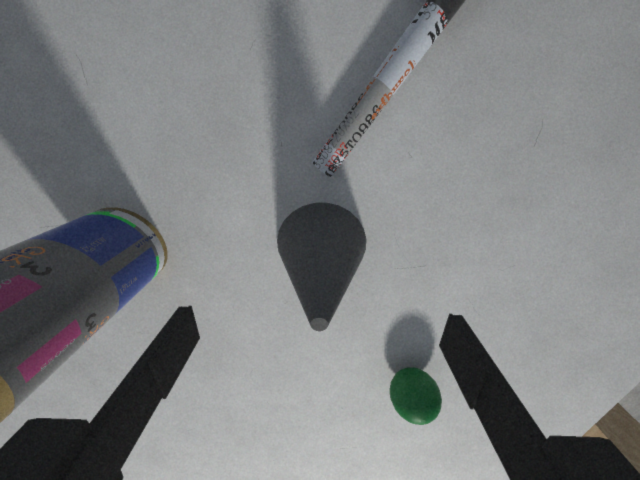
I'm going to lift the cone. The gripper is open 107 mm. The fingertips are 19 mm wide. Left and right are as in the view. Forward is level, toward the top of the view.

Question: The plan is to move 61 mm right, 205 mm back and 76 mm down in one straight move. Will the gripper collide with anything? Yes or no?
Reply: Yes

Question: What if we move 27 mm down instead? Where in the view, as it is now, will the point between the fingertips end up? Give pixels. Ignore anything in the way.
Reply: [320, 288]

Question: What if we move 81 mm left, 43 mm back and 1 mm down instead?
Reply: [163, 383]

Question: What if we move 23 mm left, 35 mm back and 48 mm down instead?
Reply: [287, 310]

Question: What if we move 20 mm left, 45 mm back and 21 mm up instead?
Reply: [272, 437]

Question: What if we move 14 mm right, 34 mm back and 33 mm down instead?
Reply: [343, 326]

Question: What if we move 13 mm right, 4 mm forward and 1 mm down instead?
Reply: [348, 317]

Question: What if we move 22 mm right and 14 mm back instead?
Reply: [368, 349]
